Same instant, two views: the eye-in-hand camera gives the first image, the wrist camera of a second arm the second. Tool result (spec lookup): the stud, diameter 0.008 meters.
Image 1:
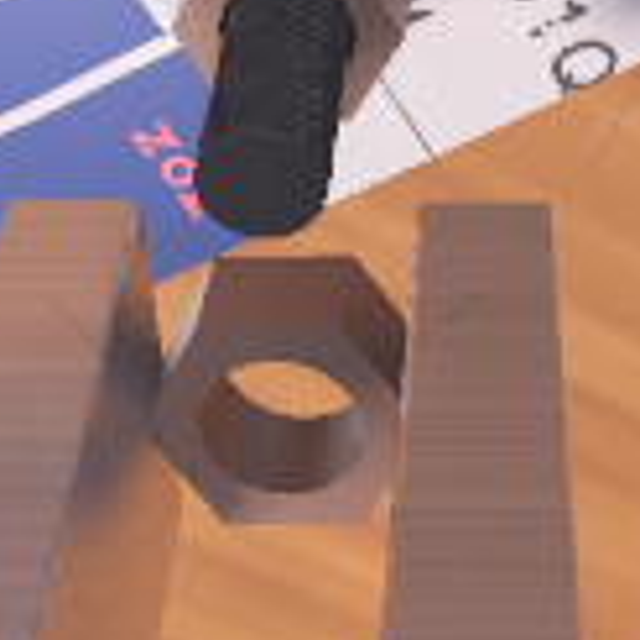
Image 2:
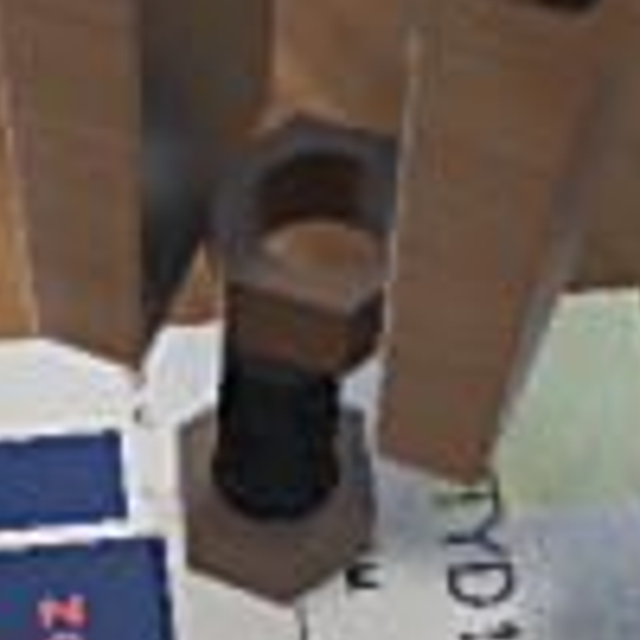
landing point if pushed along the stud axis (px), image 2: (312, 382)
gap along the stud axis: 12 mm
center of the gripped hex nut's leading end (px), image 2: (320, 279)
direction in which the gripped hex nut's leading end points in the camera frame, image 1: [0.03, -0.60, 0.80]
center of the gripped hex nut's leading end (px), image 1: (297, 352)
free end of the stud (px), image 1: (260, 186)

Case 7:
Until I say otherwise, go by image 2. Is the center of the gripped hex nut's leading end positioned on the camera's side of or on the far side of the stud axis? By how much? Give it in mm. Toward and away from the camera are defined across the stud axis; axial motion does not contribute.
camera's side, 3 mm

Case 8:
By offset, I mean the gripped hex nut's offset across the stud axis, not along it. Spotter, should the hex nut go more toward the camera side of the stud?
No
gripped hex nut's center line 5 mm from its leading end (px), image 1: (286, 408)
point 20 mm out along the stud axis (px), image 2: (292, 152)
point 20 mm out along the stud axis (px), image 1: (220, 409)
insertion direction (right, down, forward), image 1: [0.00, -0.64, 0.77]
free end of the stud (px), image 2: (283, 334)

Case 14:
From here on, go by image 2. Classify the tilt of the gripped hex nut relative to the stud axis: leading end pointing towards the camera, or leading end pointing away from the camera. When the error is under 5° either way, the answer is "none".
none
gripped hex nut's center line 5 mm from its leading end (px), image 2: (322, 228)
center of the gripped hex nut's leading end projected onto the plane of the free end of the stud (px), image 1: (316, 224)
